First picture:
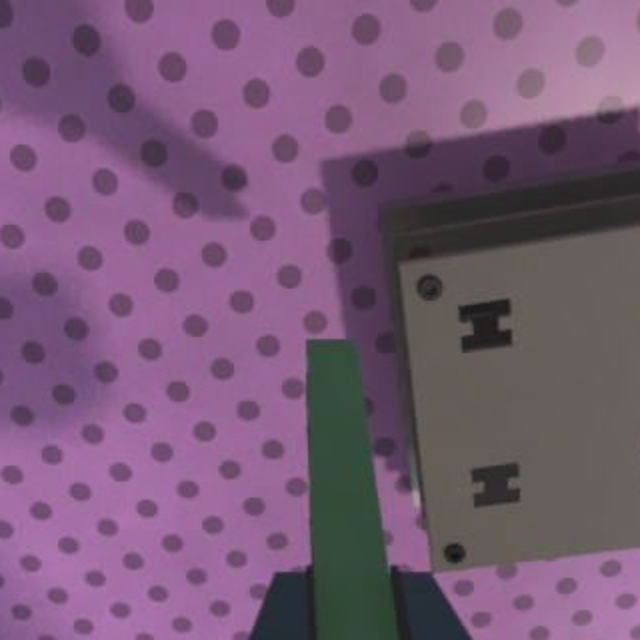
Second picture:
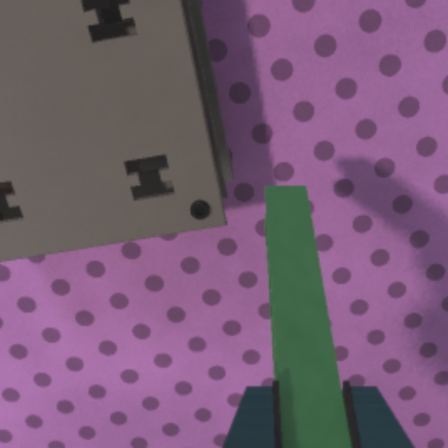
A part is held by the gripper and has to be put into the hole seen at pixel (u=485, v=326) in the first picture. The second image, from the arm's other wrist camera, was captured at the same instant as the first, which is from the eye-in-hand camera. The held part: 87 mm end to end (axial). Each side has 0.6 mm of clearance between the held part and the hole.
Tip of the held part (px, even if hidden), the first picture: [330, 361]
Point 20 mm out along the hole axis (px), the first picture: [504, 370]
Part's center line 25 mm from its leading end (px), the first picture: [335, 424]
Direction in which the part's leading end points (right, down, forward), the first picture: [0.01, -0.51, 0.86]
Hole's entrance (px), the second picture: [149, 178]
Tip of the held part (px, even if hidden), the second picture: [285, 203]
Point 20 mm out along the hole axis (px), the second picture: [141, 213]
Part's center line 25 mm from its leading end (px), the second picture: [291, 258]
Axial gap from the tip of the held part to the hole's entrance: 1.60 cm
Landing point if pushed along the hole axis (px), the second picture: [281, 175]
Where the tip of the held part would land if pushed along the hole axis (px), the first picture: [328, 326]
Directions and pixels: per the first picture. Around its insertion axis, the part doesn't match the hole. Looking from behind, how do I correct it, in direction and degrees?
Counter-clockwise by 10°
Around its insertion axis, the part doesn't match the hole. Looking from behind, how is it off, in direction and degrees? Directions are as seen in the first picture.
Clockwise by 10°
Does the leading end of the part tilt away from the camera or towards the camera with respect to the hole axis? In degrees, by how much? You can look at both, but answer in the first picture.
1° away
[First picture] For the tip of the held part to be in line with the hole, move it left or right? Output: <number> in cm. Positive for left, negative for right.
-2.94
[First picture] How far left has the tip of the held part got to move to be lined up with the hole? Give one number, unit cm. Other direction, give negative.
-2.94
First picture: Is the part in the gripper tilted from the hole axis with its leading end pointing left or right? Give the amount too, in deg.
1° left
